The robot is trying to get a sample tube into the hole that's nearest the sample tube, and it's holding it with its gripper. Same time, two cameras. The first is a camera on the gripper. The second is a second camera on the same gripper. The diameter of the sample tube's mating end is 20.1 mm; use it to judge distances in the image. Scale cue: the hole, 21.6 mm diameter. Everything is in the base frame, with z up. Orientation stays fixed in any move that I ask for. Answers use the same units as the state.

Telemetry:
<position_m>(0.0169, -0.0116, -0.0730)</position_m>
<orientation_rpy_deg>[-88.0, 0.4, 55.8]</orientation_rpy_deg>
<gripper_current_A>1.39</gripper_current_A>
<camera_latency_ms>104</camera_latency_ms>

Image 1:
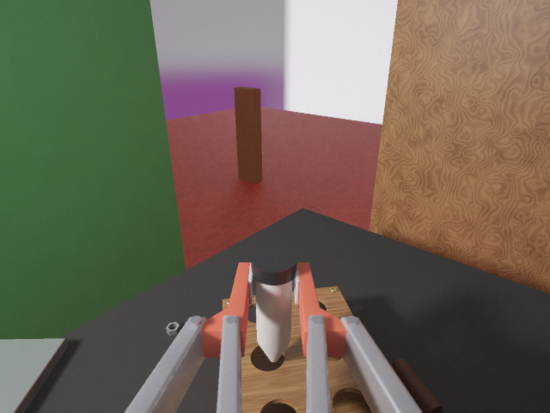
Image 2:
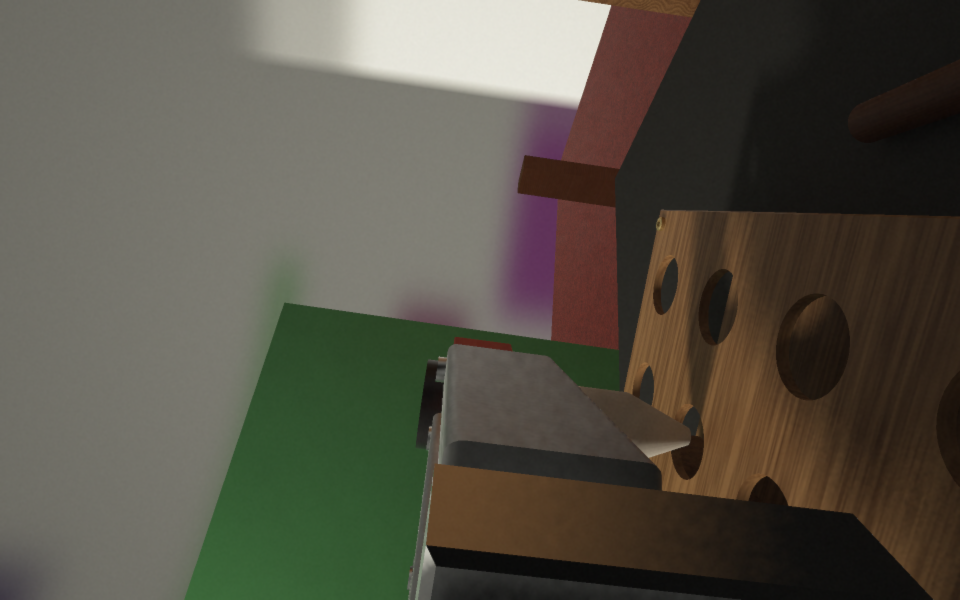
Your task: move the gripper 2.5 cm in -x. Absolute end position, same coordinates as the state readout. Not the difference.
(-0.0081, -0.0116, -0.0730)
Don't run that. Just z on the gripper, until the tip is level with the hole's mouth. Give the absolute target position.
(0.0169, -0.0116, -0.0753)
